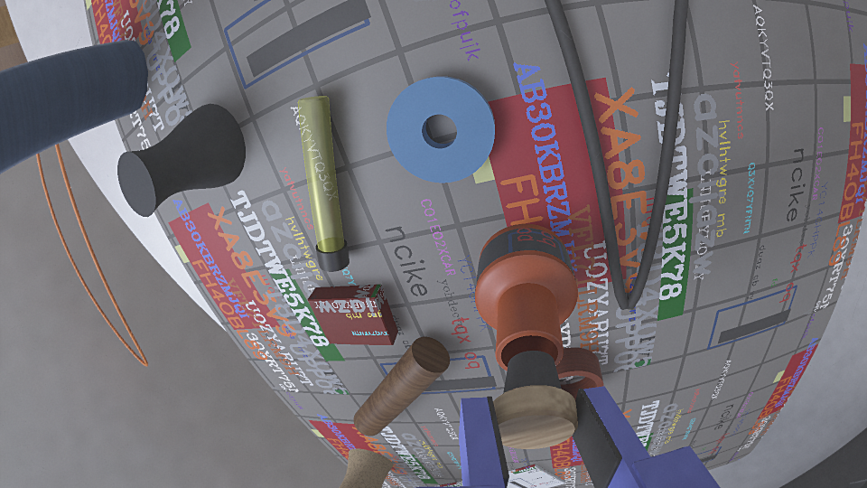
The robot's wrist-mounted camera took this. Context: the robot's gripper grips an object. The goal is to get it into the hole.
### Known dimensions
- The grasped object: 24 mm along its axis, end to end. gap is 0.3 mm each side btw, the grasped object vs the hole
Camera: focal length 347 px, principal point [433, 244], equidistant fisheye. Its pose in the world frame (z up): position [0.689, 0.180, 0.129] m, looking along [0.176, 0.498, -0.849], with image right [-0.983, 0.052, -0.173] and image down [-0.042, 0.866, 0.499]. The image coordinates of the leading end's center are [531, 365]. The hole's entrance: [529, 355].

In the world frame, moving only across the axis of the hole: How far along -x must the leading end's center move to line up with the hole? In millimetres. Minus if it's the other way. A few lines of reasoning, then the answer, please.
Move right ≈ -0.4 mm, along [-0.99, -0.16, 0.00]
Move farther from the camera ≈ -1.8 mm, along [-0.16, 0.99, 0.00]
x: -0.4 × -0.99 + -1.8 × -0.16 = 0.7 mm
Final answer: -0.7

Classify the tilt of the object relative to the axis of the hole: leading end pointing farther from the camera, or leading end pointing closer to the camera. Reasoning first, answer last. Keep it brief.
Leading end at [531, 365]
20 mm back along its center line: [533, 420]
If it were straight, that would be at [532, 417]
The difference has a component of 2.6 px farther from the camera
At about 1.78 px/mm, that's 2.6 / 1.78 = 1.5 mm
Its back end leans asin(1.5 / 20) = 4° that way, so its leading end points closer to the camera
Final answer: Closer

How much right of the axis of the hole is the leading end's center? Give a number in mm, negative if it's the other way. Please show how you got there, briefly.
Leading end at [531, 365], hole at [529, 355]
Gap along the axis ≈ 2.5 mm
Pushed straight in, it lands at [531, 359]
Its miss has a component of 1.3 px right
Scale that way ≈ 3.08 px/mm
Offset = 1.3 / 3.08 = 0.4 mm
Final answer: 0.4

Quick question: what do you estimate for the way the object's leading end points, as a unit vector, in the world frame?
[0.02, -0.07, -1.00]

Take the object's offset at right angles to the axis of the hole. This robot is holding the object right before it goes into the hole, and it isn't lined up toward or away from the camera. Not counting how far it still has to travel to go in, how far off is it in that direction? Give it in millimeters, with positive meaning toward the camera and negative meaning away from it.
-1.8 mm

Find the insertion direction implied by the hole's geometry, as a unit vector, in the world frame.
[0.00, 0.00, -1.00]

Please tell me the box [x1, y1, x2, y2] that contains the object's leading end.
[508, 350, 554, 377]

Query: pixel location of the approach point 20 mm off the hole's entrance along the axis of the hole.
[530, 407]
